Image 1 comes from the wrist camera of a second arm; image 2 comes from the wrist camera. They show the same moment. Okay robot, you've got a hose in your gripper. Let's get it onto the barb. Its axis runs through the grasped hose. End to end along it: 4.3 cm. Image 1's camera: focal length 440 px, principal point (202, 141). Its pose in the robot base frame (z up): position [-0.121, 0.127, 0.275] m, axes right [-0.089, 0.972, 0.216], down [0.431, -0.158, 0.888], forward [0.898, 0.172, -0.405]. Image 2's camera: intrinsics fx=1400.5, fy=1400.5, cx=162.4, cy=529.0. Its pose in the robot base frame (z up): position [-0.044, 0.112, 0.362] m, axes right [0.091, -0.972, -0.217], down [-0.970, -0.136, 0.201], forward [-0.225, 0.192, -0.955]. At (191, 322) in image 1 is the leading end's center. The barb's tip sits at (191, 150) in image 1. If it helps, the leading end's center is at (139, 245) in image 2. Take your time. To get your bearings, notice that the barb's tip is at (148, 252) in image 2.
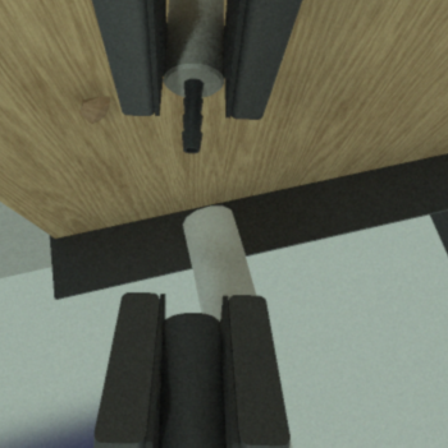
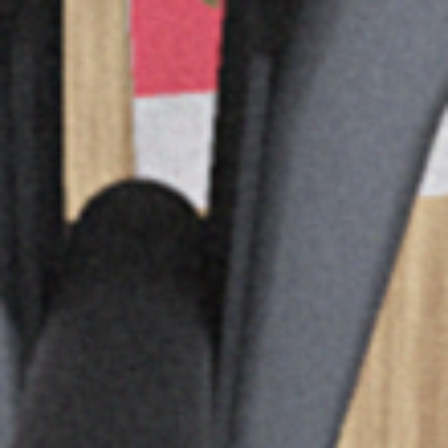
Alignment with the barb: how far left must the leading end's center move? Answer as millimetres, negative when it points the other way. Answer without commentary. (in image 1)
0.8
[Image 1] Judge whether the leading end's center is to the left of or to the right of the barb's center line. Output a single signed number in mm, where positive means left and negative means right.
-0.8
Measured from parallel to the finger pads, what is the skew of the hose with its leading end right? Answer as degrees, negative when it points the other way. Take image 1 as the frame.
-2
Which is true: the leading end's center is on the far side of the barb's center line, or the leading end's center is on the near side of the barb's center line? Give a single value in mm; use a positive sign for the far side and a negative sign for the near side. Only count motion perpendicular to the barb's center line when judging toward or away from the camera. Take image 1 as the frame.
1.4
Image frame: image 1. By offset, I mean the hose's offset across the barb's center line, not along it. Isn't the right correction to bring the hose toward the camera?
Yes
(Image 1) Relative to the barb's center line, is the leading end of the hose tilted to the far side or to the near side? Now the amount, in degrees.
16° to the far side
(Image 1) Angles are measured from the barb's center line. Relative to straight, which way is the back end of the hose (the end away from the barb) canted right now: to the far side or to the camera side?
Camera side
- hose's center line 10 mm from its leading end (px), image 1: (192, 394)
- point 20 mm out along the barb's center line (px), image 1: (188, 262)
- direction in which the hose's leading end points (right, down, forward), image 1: [-0.03, -0.75, 0.66]
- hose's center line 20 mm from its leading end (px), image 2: (123, 361)
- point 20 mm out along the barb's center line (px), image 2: (150, 262)
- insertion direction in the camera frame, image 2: [-0.02, -0.23, 0.97]
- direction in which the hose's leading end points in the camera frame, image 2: [0.03, -0.48, 0.88]
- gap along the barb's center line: 28.9 mm
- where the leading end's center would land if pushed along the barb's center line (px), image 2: (139, 235)
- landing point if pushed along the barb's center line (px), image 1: (195, 153)
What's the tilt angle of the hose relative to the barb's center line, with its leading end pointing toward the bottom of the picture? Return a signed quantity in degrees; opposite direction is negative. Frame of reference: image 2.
-16
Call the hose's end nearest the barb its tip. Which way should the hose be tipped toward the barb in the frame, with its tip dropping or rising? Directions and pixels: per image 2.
dropping
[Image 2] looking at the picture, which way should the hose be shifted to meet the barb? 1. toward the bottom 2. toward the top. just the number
1
